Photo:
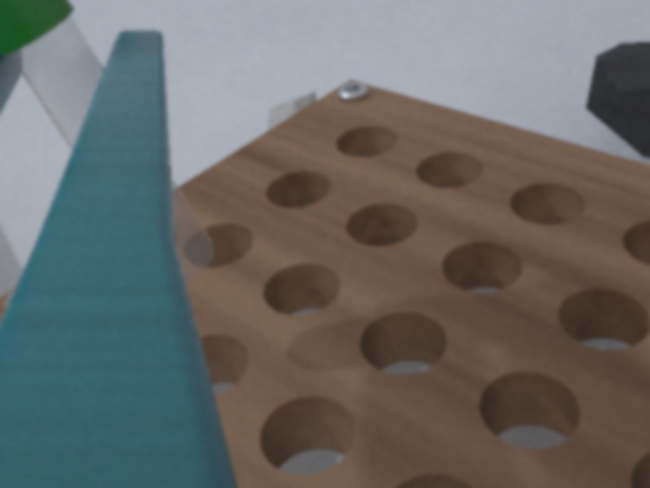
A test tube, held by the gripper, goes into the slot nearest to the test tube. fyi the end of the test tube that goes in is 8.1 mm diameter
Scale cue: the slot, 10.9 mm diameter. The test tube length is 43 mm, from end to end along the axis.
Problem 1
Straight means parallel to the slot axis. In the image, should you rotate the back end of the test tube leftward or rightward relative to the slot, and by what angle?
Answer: Rightward, 19°

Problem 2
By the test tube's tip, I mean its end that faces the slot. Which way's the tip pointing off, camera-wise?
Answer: Toward the camera.

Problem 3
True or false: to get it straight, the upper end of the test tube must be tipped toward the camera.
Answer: True

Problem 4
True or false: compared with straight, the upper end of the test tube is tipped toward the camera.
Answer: False
